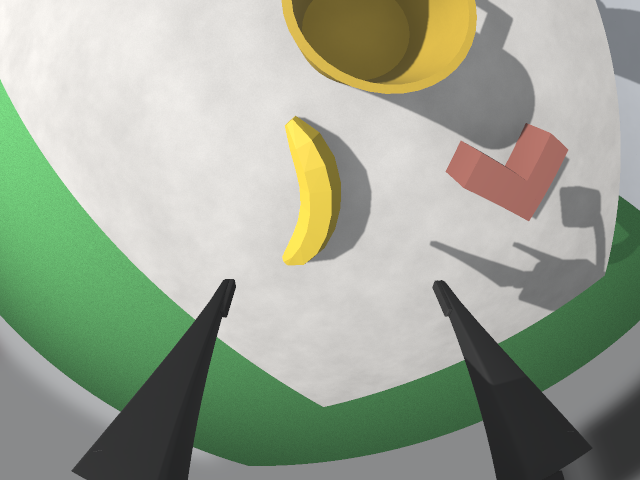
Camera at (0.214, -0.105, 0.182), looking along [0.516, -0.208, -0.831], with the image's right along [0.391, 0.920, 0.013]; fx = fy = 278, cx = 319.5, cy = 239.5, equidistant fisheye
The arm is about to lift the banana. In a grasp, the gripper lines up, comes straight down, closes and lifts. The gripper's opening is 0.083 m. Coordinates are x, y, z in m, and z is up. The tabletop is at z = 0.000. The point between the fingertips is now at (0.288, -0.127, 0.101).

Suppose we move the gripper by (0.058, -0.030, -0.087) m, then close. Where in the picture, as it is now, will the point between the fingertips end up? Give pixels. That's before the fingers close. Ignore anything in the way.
(321, 270)

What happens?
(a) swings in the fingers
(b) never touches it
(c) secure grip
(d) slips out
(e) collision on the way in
b
